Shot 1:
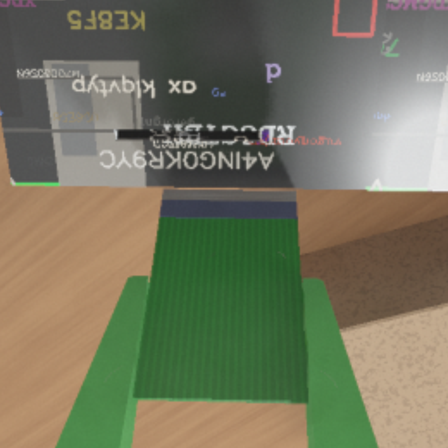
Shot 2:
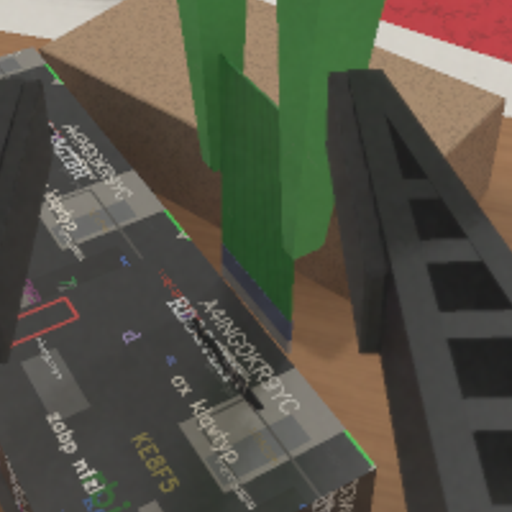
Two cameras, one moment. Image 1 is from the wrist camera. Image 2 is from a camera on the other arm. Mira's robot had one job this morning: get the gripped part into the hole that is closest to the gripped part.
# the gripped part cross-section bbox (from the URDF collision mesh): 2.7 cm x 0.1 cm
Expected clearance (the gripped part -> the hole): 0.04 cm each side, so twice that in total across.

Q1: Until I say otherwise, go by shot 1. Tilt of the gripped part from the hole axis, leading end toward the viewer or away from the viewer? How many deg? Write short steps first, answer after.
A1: Leading end at [229, 191]
50 mm back along its center line: [222, 359]
If it were straight, that would be at [222, 359]
The difference has a component of 0.0 px toward the viewer
At about 4.56 px/mm, that's 0.0 / 4.56 = 0.0 mm
Its back end leans asin(0.0 / 50) = 0° that way
Final answer: 0°

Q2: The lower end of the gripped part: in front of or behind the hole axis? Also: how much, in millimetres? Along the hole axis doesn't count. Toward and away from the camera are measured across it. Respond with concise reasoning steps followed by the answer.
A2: Shot 1: leading end at [229, 191], hole at [187, 135]
Shot 2: leading end at [255, 312], hole at [223, 362]
Let g be the gap along the axis, d the offset away from shot 1's camera, and s the offset to the right in shot 1
s ≈ 9.2 mm
In shot 1 it looks 10.2 mm out along the axis: 0.49 g + 0.87 d - 0.04 s = 10.2
In shot 2 it looks 7.0 mm across the axis (right is positive): 0.91 d - 0.42 s = 7.0
Solving: g = 0.4 mm, d = 11.9 mm
Final answer: 11.9 mm behind

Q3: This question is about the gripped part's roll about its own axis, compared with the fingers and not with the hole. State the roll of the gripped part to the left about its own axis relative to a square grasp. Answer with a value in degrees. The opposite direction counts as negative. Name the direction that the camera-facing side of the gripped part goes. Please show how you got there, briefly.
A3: Across its leading end, its midline runs from [164, 190] to [295, 192]
Square in the fingers, that would run from [164, 190] to [295, 192]
So it's rolled about 0°
Final answer: 0

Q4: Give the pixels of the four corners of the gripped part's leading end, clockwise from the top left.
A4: [164, 188], [295, 190], [294, 194], [164, 192]

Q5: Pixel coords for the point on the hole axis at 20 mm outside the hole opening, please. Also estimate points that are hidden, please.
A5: [181, 190]

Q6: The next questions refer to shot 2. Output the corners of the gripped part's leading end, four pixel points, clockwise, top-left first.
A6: [222, 275], [226, 274], [290, 352], [287, 354]

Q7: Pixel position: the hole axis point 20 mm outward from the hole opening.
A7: [222, 295]

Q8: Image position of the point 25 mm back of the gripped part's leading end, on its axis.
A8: [256, 228]

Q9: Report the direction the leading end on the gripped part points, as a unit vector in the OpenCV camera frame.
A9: [0.02, 0.77, 0.63]

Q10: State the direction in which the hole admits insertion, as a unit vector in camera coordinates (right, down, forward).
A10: [0.02, 0.77, 0.63]

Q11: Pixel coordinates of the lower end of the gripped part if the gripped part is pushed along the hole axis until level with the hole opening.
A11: [255, 313]

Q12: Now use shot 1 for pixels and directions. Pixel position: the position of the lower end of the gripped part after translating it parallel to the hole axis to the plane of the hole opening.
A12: [229, 191]
